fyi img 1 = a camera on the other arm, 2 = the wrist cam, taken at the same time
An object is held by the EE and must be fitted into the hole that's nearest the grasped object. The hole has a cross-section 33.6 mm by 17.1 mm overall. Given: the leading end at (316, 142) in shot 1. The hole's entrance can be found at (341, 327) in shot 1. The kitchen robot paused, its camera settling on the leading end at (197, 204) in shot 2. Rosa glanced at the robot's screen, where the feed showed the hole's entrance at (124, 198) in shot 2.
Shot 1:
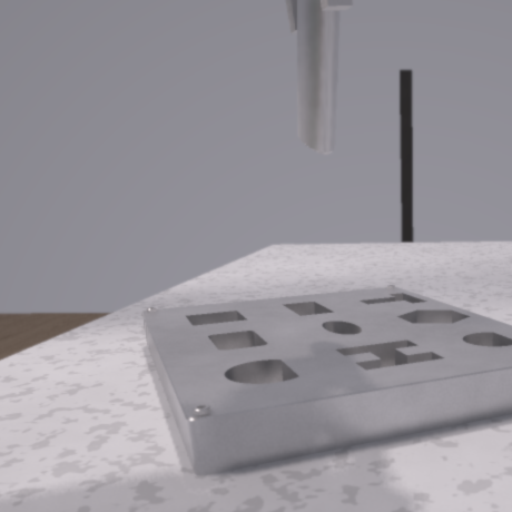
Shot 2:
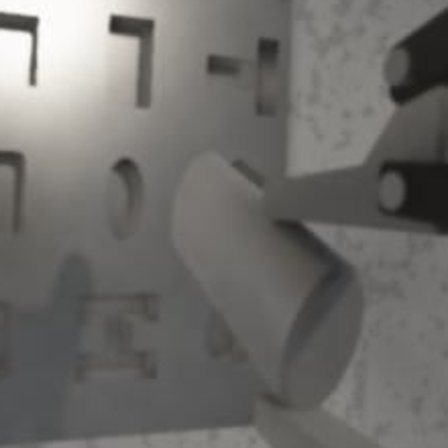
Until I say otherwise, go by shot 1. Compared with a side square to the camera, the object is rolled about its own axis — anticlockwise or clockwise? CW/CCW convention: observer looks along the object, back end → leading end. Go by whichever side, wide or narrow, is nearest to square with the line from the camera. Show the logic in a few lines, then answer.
Across its leading end, its midline runs from (303, 143) to (328, 141)
Square to the camera, that would run from (302, 141) to (329, 143)
So it's rolled about 19° anticlockwise
Answer: Anticlockwise
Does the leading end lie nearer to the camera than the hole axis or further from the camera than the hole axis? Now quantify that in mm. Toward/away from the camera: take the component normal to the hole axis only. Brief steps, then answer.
Shot 1: leading end at (316, 142), hole at (341, 327)
Shot 2: leading end at (197, 204), hole at (124, 198)
Let g be the gap along the axis, d the offset away from shot 1's camera, and s the offset to the right in shot 1
s ≈ -7.2 mm
In shot 1 it looks 81.1 mm out along the axis: 0.98 g + 0.22 d = 81.1
In shot 2 it looks 0.6 mm across the axis (down is positive): -0.95 d + 0.32 s = 0.6
Solving: g = 83.4 mm, d = -3.1 mm
Answer: Nearer, 3.1 mm
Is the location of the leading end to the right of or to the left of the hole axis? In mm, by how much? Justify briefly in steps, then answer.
Leading end at (316, 142), hole at (341, 327)
Gap along the axis ≈ 83.9 mm
Pushed straight in, it lands at (327, 329)
Its miss has a component of 14.5 px to the left
Scale that way ≈ 2.02 px/mm
Offset = 14.5 / 2.02 = 7.2 mm
Answer: Left, 7.2 mm
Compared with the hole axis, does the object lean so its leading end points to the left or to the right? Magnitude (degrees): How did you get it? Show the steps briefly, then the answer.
Leading end at (316, 142)
50 mm back along its center line: (318, 7)
If it were straight, that would be at (308, 8)
The difference has a component of 10.4 px to the right
At about 2.52 px/mm, that's 10.4 / 2.52 = 4.1 mm
Its back end leans asin(4.1 / 50) = 5° that way, so its leading end points to the left
Answer: Left, 5°
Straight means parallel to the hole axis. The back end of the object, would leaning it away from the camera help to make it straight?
Yes
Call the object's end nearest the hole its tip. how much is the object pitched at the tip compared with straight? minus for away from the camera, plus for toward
-21°
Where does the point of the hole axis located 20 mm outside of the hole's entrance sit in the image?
(339, 286)
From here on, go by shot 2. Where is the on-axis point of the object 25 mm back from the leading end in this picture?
(236, 248)
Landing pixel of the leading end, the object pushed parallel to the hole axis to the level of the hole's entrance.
(105, 199)
